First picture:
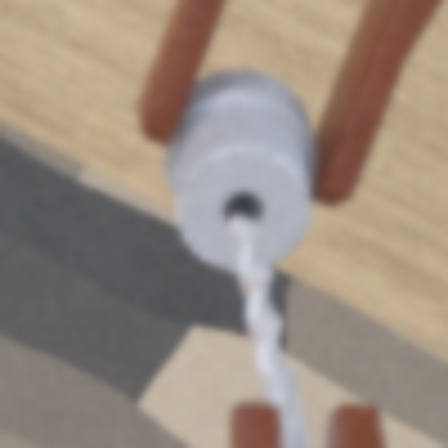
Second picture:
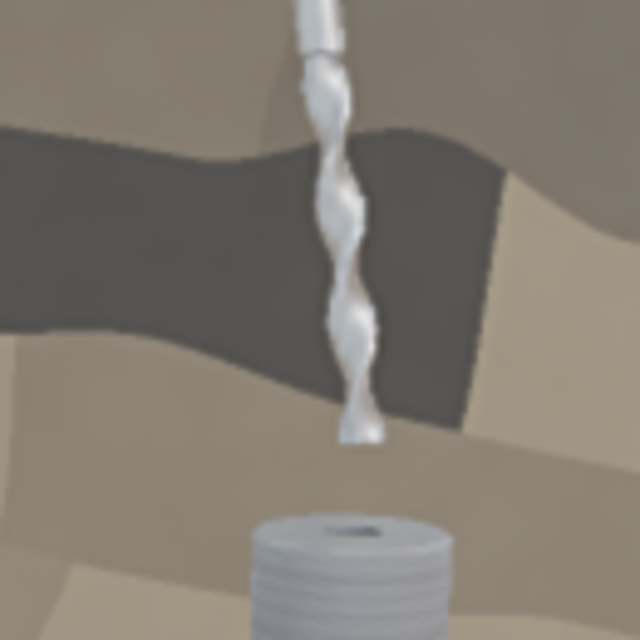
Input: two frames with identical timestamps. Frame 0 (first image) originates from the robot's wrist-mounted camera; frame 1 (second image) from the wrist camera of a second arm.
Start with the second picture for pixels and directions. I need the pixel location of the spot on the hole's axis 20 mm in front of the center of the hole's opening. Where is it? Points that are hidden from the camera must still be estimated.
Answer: [362, 244]
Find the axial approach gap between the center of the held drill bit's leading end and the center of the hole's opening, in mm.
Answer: 7 mm
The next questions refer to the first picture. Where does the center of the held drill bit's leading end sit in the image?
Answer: [245, 225]
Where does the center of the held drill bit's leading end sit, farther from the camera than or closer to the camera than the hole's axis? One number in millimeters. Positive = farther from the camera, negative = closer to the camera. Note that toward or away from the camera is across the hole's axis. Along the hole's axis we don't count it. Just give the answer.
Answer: -1
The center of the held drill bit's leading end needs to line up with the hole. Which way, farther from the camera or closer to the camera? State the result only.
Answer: Farther
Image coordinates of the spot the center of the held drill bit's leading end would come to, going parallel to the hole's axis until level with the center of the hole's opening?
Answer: [244, 201]
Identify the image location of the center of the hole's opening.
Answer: [243, 211]
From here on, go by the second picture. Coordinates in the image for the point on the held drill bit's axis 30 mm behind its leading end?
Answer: [318, 12]
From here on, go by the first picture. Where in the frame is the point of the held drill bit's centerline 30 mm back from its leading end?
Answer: [281, 403]
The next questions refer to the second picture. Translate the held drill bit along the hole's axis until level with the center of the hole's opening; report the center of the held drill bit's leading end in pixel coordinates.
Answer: [359, 534]
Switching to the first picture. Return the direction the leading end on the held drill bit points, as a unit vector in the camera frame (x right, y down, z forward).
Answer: [0.00, -0.41, 0.91]
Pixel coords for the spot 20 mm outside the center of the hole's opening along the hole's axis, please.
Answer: [249, 291]
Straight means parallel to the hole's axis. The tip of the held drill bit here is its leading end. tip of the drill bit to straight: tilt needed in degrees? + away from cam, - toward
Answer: +8°
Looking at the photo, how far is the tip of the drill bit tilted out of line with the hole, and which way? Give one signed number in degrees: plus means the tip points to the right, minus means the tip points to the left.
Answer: -4°
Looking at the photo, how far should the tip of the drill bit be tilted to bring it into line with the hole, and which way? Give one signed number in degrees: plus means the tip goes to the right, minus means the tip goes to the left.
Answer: 4°
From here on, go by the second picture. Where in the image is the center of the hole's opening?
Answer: [353, 531]
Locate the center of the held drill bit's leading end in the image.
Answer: [363, 441]
